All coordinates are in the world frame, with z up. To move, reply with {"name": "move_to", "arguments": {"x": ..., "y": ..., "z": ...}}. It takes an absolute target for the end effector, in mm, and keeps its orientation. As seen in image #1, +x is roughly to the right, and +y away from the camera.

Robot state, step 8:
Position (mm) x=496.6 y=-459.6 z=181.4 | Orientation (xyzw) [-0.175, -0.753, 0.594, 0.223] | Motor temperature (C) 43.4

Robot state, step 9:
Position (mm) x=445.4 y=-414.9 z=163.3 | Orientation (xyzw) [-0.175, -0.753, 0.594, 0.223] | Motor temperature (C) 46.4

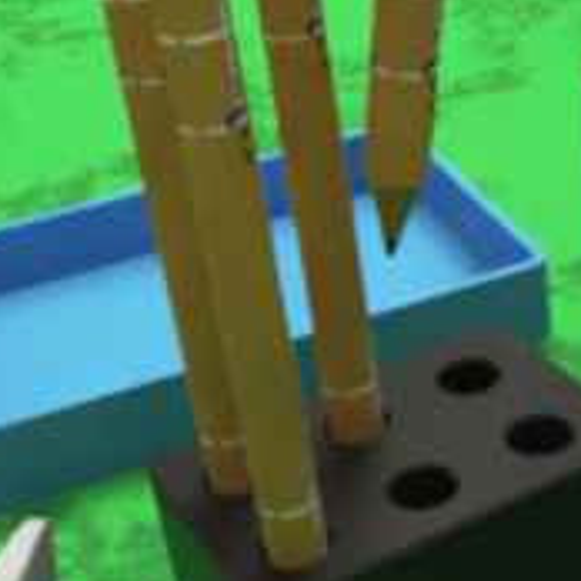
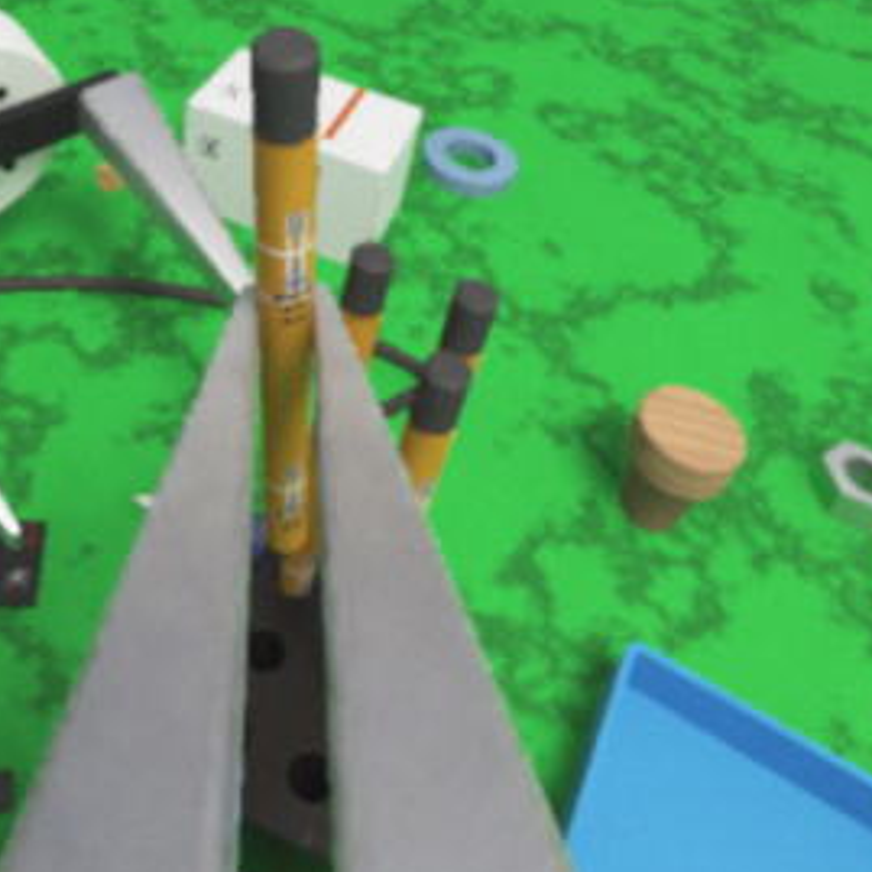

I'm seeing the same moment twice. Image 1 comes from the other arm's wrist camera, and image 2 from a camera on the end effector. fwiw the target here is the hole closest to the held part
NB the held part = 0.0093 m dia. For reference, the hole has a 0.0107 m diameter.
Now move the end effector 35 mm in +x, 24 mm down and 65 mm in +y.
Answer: {"name": "move_to", "arguments": {"x": 480.4, "y": -349.9, "z": 139.3}}
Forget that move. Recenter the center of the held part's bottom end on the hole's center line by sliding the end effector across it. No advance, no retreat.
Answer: {"name": "move_to", "arguments": {"x": 445.5, "y": -415.1, "z": 163.3}}
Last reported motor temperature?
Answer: 46.4 C
